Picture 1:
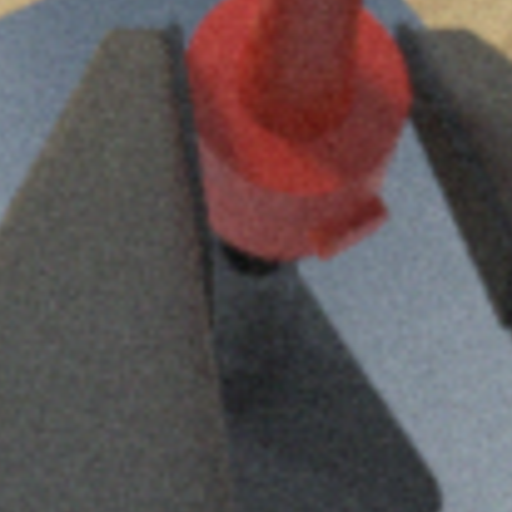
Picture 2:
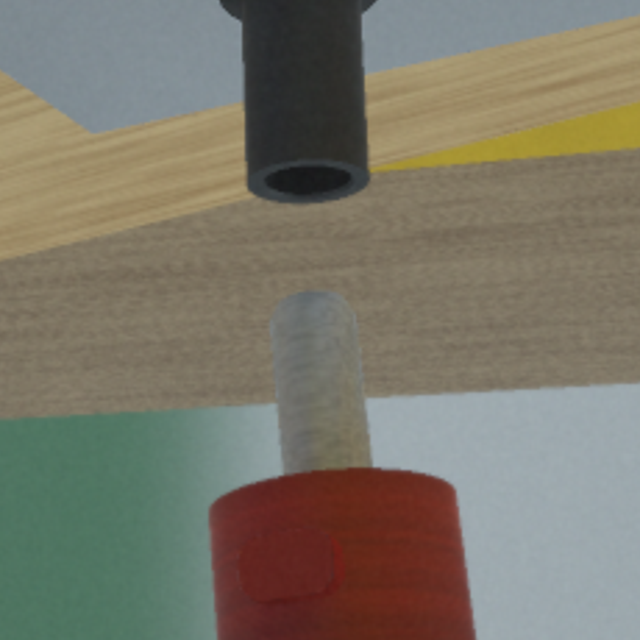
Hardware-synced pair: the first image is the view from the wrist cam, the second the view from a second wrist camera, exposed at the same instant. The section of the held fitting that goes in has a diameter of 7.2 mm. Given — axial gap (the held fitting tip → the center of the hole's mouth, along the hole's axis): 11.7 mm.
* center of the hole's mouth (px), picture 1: (254, 243)
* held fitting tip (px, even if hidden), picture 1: (268, 214)
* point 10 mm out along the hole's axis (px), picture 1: (261, 203)
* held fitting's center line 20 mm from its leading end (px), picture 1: (282, 146)
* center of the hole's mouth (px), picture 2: (307, 182)
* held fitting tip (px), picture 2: (311, 304)
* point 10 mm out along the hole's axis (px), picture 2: (312, 292)
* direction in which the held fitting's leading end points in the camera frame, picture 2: [-0.04, -0.91, 0.42]
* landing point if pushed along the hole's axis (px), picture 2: (305, 174)
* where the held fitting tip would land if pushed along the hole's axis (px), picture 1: (259, 261)
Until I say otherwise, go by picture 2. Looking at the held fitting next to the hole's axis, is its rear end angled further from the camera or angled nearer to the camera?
nearer
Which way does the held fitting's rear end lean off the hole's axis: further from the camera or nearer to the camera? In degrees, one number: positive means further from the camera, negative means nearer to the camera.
-7
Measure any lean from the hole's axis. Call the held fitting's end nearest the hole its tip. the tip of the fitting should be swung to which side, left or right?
right
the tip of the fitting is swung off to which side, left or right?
left
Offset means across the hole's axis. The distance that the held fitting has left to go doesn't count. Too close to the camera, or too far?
Too close.
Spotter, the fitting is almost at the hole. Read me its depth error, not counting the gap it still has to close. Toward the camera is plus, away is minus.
+2.1 mm
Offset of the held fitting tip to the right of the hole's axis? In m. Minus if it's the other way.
-0.0001
